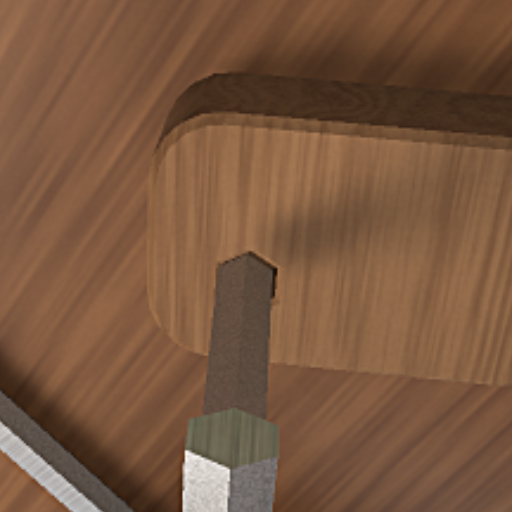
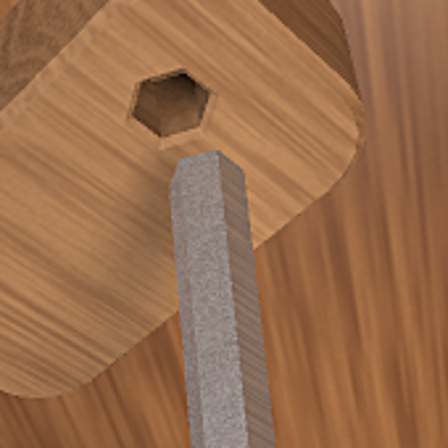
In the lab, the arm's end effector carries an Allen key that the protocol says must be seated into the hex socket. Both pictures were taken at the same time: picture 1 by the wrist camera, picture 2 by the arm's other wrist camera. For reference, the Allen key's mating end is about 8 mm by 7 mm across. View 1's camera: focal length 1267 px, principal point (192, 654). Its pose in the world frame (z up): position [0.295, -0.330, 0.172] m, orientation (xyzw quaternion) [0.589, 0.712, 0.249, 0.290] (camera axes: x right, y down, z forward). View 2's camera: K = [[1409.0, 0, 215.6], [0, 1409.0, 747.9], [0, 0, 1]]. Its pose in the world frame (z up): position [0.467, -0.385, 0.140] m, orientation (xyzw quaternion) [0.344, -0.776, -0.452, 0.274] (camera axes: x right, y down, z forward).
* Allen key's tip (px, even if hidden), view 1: (244, 281)
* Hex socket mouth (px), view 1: (248, 282)
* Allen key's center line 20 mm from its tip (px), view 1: (238, 364)
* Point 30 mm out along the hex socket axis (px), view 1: (225, 406)
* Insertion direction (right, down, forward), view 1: [0.12, -0.70, 0.71]
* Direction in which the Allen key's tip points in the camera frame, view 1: [0.07, -0.70, 0.71]
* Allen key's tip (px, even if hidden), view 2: (206, 175)
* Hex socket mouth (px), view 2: (171, 109)
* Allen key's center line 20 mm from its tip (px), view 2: (221, 327)
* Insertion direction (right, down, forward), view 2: [-0.11, -0.89, 0.44]
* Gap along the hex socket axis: 7 mm
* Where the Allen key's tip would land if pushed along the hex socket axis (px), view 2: (198, 129)
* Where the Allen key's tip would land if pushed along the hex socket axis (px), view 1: (249, 255)

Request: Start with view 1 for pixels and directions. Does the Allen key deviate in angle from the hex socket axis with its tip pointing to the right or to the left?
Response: Left

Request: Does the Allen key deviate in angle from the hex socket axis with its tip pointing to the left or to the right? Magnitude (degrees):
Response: 3° left

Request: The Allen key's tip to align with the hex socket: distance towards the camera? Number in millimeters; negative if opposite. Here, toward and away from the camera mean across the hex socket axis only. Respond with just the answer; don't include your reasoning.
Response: -4

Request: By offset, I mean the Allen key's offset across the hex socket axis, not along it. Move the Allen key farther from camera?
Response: Yes
